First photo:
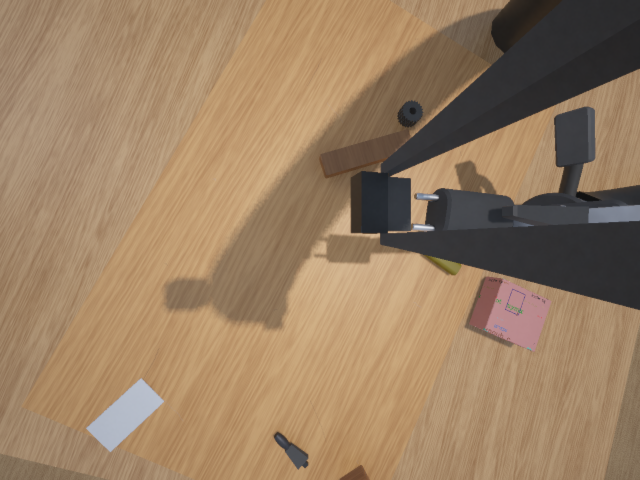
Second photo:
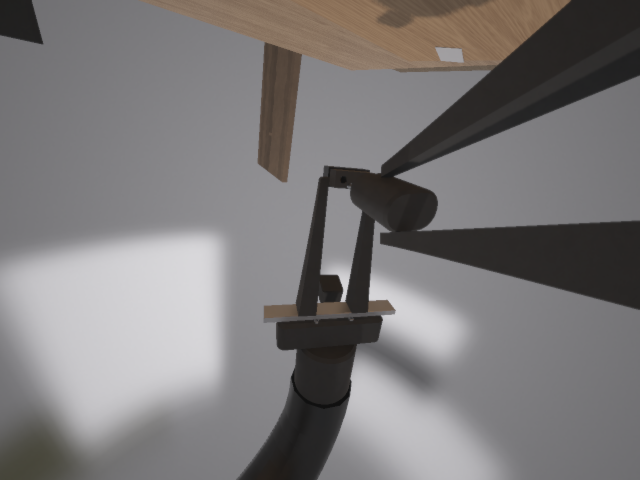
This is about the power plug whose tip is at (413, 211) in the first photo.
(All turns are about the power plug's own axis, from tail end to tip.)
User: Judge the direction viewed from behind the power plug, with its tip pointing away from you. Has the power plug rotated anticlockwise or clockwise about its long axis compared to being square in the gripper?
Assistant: anticlockwise
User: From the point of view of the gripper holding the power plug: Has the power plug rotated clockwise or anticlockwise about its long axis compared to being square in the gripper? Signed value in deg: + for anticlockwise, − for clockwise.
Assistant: 8
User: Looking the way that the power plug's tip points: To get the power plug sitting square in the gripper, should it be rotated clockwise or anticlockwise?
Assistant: clockwise
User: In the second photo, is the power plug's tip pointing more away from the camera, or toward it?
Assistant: away
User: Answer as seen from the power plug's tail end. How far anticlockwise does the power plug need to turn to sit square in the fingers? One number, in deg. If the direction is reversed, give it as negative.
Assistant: -8
